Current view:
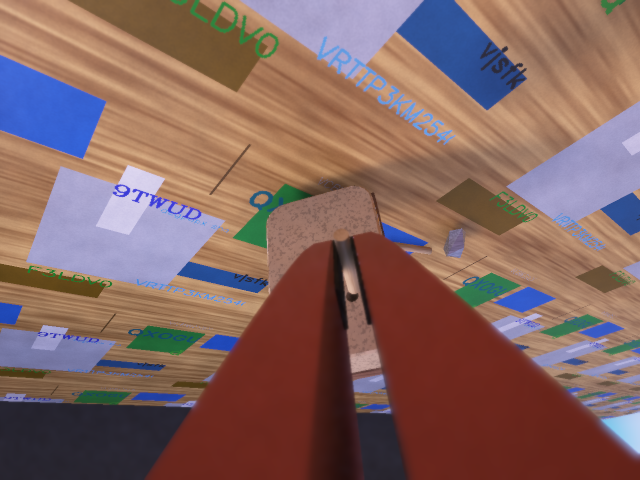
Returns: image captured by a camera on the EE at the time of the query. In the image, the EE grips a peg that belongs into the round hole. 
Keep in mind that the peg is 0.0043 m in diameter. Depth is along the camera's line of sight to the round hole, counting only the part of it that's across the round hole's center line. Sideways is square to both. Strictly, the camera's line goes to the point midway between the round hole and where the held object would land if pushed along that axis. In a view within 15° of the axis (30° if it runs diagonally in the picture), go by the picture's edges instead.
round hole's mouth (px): (352,295)
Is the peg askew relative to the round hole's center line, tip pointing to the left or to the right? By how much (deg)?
left, 6.5°
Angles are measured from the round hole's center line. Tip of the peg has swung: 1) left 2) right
1
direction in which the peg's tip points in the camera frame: [0.17, 0.58, 0.80]
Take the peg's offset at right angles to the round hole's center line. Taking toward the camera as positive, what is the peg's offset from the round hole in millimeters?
1 mm
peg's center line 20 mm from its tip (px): (346,256)
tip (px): (354,288)
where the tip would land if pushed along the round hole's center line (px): (358,296)
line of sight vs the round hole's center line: 26.3°
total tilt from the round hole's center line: 6.6°
